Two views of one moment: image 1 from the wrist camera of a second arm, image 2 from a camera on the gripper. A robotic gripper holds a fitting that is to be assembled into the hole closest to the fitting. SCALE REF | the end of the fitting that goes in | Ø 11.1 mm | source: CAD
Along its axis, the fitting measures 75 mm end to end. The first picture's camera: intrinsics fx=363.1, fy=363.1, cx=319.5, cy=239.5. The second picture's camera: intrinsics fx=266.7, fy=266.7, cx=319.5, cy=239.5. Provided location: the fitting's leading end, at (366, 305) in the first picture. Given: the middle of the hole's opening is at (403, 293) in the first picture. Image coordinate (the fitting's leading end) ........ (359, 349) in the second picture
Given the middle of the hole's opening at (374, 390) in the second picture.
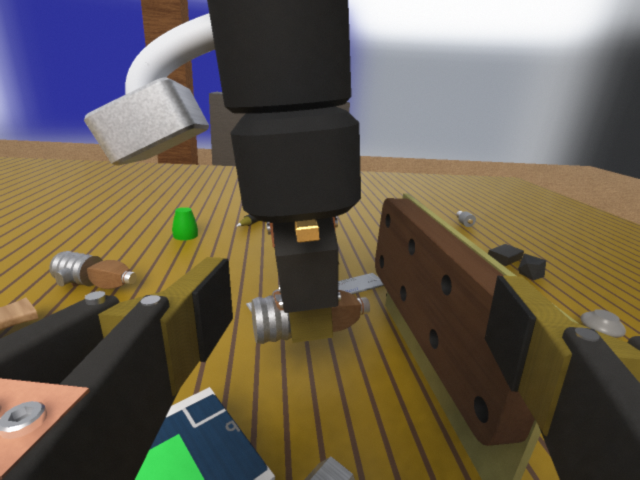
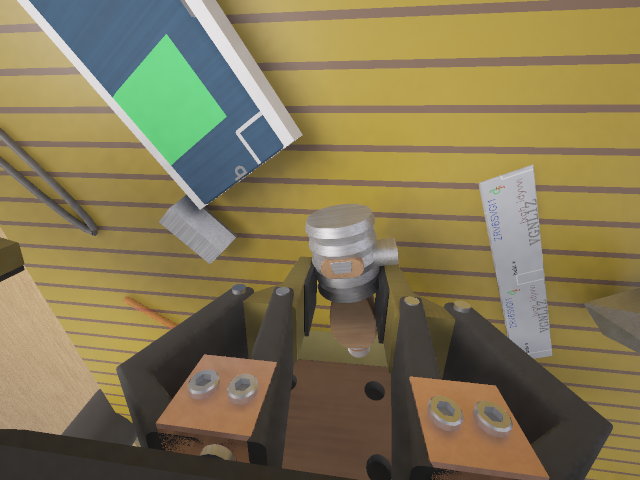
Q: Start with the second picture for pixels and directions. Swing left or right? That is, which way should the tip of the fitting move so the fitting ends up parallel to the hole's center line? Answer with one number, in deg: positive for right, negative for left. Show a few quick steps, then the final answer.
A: Tip at (359, 349)
50 mm back along its center line: (346, 267)
If it were straight, that would be at (363, 269)
The difference has a component of 17.1 px left
At about 2.3 px/mm, that's 17.1 / 2.3 = 7.4 mm
Its back end leans asin(7.4 / 50) = 9° that way, so its tip points right
So: -9
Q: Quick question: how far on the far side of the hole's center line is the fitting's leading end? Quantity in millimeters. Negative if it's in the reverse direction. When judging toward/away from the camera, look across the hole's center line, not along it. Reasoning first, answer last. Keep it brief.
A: The second picture: tip at (359, 349), hole at (374, 390)
The first picture: tip at (366, 305), hole at (403, 293)
Let g be the gap along the axis, d the offset away from the second picture's camera, and s the offset to the right in the second picture
s ≈ -9.8 mm
In the second picture it looks 17.0 mm out along the axis: 0.56 g + 0.83 d + 0.04 s = 17.0
In the first picture it looks 24.2 mm out along the axis: 0.93 g + 0.23 d + 0.3 s = 24.2
Solving: g = 28.8 mm, d = 1.5 mm
So: +1.5
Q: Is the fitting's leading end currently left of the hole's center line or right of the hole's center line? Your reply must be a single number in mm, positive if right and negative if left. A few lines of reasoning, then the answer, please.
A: Tip at (359, 349), hole at (374, 390)
Gap along the axis ≈ 28.9 mm
Pushed straight in, it lands at (357, 384)
Its miss has a component of 17.9 px left
Scale that way ≈ 1.82 px/mm
Offset = 17.9 / 1.82 = 9.8 mm
So: -9.8
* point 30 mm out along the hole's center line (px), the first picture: (362, 294)
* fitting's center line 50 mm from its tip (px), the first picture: (294, 315)
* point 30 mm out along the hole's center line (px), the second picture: (378, 353)
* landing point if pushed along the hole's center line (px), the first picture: (407, 304)
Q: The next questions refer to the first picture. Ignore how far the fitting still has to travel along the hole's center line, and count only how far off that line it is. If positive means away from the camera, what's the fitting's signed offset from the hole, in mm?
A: -6.7 mm
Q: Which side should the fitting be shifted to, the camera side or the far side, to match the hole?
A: The far side, 6.7 mm.
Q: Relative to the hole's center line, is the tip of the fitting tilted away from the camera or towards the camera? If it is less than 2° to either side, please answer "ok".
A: away
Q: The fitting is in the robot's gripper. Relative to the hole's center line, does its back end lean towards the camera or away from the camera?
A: towards
